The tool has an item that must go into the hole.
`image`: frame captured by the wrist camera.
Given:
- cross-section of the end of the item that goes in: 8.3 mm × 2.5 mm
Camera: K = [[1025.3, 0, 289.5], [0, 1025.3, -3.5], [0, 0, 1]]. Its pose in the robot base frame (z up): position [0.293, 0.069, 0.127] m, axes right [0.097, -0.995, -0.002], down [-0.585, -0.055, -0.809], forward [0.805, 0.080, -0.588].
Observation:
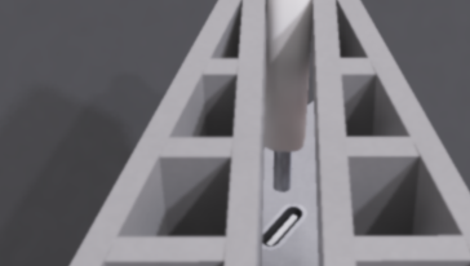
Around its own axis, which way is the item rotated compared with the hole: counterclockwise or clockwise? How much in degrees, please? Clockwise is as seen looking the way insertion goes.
34.6° counterclockwise

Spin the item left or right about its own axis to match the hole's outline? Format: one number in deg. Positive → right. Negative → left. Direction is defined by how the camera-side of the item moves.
-34.6

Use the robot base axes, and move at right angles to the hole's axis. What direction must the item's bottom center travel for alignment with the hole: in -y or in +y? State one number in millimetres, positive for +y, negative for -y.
0.0

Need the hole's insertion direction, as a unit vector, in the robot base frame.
[0.00, 0.00, -1.00]

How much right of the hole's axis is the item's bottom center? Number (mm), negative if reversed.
0.0

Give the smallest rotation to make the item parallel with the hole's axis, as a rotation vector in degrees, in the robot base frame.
[-1, -14, 0]

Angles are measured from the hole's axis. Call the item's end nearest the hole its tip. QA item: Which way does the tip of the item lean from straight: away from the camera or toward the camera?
The tip leans 13.8° toward the camera.
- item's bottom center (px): (281, 176)
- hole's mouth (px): (282, 226)
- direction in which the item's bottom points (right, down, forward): [-0.04, 0.93, 0.38]
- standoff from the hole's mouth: 10.1 mm
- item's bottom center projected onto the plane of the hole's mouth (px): (282, 226)
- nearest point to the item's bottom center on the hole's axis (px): (281, 177)
